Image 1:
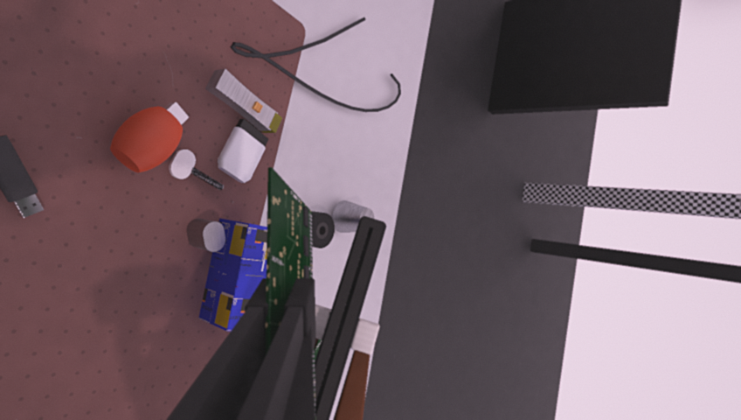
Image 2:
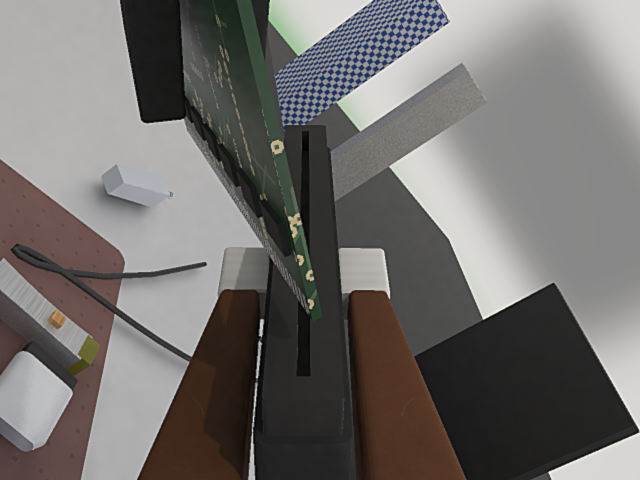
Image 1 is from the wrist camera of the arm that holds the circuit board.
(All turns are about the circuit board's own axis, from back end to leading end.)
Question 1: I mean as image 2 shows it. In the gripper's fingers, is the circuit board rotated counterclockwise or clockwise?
counterclockwise

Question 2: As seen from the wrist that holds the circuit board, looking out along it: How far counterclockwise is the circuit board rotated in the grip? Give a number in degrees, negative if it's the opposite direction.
3

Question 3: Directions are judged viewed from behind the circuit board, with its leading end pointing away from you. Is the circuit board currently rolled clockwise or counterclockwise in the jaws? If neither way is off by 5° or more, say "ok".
ok
